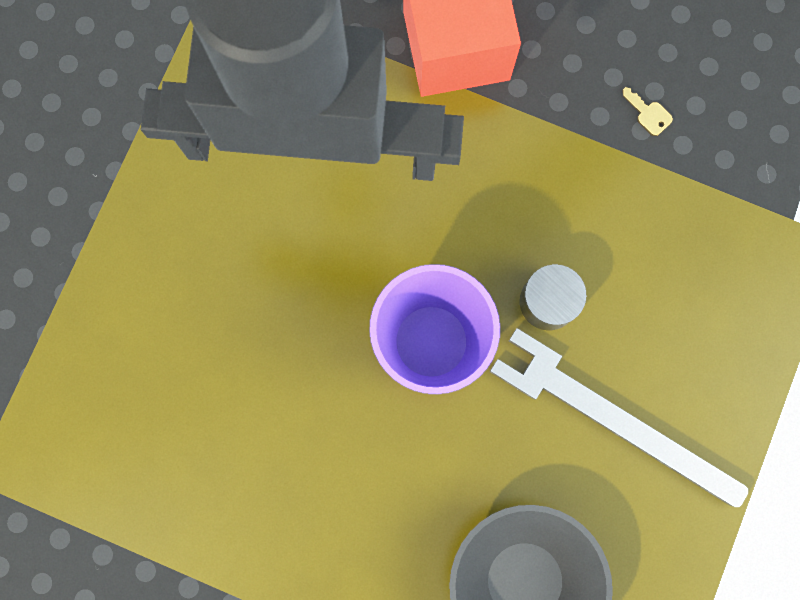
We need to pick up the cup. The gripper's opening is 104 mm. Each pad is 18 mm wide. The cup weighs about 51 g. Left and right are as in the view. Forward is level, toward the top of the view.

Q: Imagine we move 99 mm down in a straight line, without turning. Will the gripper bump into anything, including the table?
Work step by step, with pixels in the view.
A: Path of the gripper's tip: (311, 153) to (326, 201)
Height above the table: 146 mm to 47 mm
Nothing is in the way.
Answer: No.
